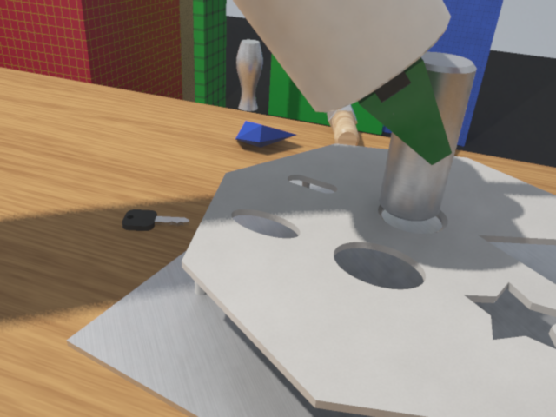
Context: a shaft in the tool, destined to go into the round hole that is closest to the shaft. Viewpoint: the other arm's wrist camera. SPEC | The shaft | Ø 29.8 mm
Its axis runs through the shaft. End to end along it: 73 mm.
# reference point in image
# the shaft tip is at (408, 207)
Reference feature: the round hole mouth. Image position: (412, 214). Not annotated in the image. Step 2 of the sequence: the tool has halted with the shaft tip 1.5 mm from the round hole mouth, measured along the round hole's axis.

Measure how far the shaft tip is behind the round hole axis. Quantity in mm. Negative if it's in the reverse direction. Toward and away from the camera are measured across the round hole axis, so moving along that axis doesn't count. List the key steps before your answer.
Tip at (408, 207), round hole at (412, 214)
Gap along the axis ≈ 1.5 mm
Pushed straight in, it lands at (407, 210)
Its miss has a component of 3.5 px away from the viewer
Scale that way ≈ 0.96 px/mm
Offset = 3.5 / 0.96 = 3.6 mm
Final answer: +3.6
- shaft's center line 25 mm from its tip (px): (418, 162)
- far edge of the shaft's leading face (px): (410, 196)
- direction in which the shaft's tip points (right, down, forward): [-0.06, 0.86, 0.50]
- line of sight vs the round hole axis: 61 degrees
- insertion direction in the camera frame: [-0.06, 0.86, 0.50]
